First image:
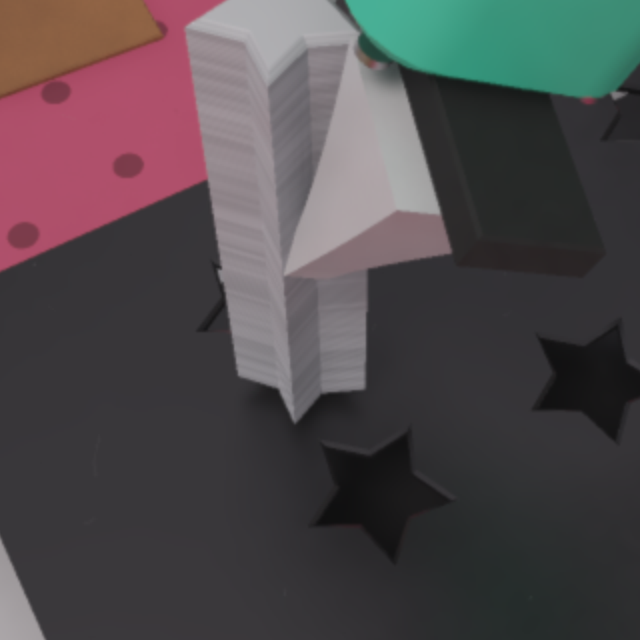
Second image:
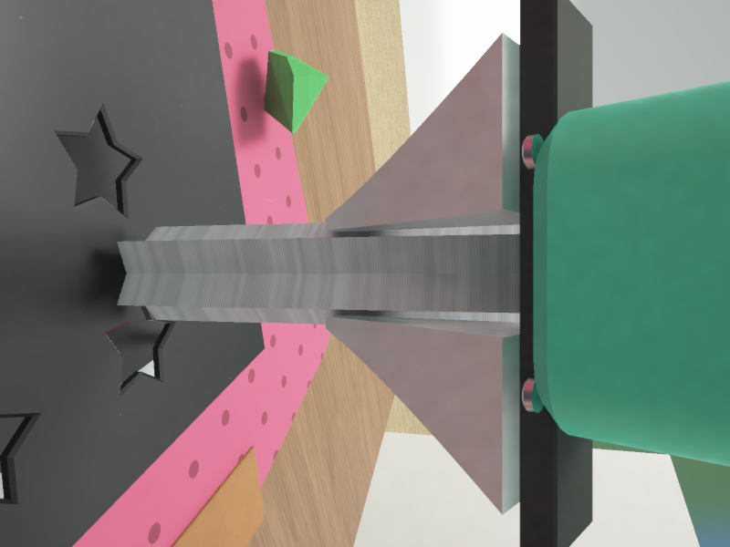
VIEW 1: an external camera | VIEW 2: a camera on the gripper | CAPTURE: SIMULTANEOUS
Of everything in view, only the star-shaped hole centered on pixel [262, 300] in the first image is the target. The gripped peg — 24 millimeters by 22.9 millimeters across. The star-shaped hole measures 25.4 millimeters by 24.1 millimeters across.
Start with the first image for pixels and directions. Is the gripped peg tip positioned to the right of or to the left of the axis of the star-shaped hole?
right
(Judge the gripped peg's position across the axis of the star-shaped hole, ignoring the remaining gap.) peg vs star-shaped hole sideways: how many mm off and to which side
7.1 mm, right
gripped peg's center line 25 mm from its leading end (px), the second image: (231, 273)
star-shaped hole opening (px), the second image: (143, 343)
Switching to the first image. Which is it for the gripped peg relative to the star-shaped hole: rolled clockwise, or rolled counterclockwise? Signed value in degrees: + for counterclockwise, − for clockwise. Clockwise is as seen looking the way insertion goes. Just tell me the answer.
-18
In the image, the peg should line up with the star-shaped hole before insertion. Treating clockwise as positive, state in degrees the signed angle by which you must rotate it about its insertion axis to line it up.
-18°
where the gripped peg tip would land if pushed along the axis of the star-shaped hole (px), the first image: (304, 376)
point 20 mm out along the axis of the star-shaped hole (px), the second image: (211, 346)
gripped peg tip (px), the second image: (142, 273)
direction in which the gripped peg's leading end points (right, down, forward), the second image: [-0.96, 0.00, 0.26]
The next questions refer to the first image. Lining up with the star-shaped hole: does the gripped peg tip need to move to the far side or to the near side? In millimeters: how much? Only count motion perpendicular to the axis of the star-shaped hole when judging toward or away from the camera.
far side, 17.9 mm
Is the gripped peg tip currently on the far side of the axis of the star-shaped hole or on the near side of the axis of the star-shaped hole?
near side
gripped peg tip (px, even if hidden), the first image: (304, 367)
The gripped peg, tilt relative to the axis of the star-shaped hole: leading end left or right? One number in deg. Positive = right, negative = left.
0
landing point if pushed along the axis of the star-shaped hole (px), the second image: (129, 273)
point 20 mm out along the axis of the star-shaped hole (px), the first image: (256, 245)
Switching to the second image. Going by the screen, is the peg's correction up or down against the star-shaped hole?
The correction is down on the screen.
